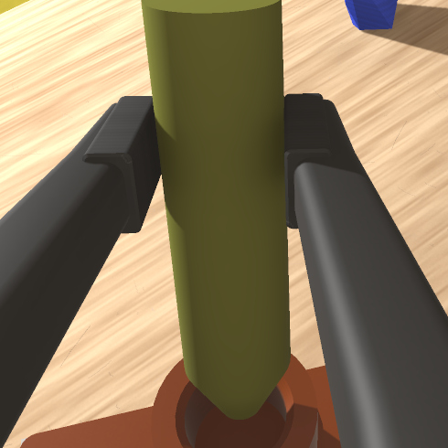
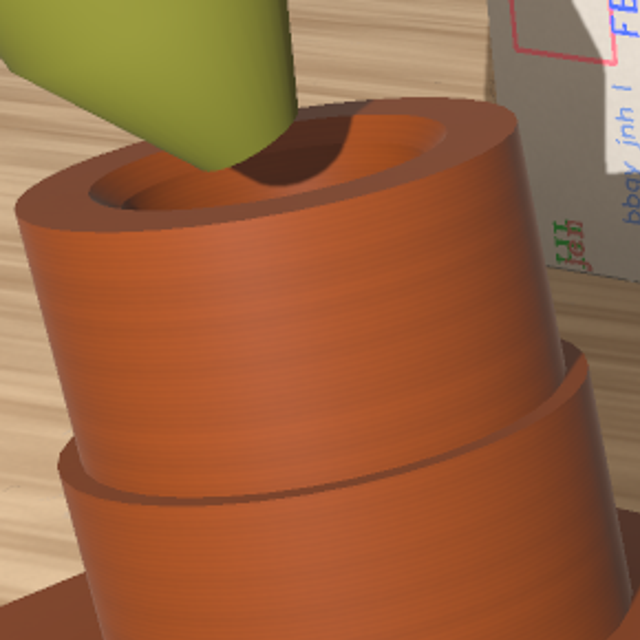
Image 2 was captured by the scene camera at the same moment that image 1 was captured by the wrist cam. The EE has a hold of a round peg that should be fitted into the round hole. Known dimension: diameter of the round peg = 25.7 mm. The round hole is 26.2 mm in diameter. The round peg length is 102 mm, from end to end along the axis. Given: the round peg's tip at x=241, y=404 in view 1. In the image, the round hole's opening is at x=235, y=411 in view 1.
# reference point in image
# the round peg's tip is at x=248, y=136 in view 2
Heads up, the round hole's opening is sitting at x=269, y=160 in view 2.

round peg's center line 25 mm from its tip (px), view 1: x=235, y=326
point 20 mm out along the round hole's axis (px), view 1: x=227, y=377
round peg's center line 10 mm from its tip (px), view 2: x=180, y=39
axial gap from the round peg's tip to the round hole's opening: 2.0 mm
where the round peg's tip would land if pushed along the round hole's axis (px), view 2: x=253, y=159
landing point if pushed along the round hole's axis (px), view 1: x=241, y=408

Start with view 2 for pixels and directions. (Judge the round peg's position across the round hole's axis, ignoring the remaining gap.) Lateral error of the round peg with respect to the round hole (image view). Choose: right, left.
Left

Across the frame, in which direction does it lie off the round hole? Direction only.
left

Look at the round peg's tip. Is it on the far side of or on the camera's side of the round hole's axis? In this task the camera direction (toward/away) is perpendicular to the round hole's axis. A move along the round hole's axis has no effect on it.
far side

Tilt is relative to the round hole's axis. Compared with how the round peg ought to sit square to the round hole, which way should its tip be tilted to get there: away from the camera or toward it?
Toward it

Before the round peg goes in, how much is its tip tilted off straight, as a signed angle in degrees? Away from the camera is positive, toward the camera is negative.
+8°

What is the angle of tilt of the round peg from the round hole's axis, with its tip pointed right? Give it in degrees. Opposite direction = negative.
21

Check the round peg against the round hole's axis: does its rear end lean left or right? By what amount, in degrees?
21° left
